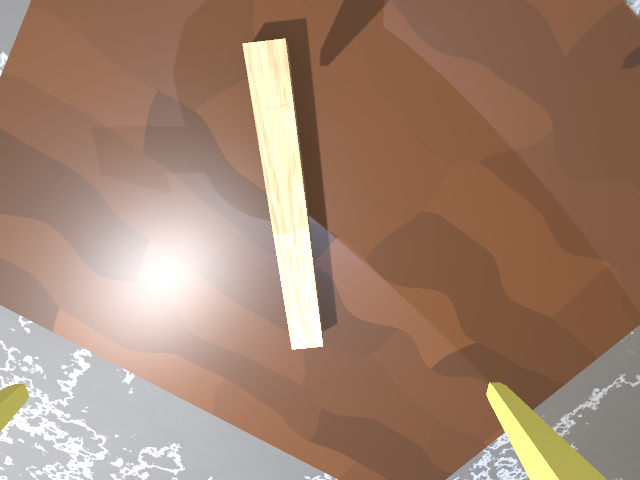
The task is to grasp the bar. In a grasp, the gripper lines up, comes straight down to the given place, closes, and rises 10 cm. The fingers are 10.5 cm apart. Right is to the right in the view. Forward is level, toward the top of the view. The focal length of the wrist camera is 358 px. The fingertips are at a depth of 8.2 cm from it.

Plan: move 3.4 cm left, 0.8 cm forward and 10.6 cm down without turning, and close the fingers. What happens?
It's held firmly, and lifts cleanly.

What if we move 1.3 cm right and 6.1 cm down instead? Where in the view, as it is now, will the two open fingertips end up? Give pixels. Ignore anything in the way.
(180, 270) and (450, 271)
